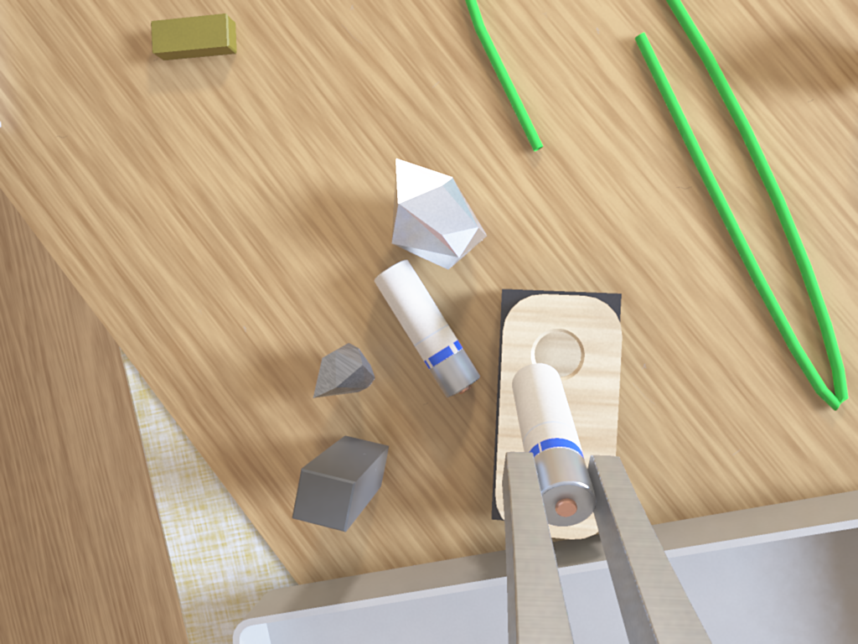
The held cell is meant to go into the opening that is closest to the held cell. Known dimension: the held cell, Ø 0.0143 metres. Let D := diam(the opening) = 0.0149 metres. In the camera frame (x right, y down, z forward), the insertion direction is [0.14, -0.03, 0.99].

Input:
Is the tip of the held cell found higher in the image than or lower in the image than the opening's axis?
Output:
lower

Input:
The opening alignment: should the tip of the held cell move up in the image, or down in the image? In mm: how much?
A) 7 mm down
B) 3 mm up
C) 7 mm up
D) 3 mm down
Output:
C

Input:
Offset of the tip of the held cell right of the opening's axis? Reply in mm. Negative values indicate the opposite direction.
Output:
-7

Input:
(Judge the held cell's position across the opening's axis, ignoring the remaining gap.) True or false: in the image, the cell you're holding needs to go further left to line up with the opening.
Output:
False

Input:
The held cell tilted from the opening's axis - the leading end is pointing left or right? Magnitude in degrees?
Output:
7.0° left

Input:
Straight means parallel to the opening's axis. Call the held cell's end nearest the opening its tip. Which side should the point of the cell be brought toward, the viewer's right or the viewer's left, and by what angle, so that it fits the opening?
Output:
The viewer's right, 7.0°

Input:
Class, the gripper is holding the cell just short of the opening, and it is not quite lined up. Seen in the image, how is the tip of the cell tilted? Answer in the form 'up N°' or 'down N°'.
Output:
up 27.4°

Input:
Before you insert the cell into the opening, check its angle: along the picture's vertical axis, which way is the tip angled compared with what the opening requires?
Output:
Up
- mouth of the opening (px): (557, 354)
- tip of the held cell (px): (535, 382)
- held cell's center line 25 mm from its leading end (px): (548, 436)
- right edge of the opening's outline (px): (581, 355)
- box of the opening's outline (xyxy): [534, 331, 581, 377]
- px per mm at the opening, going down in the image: 3.1
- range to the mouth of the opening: 21.6 cm
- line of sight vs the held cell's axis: 35.4°
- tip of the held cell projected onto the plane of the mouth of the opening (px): (534, 376)
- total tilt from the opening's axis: 28.4°
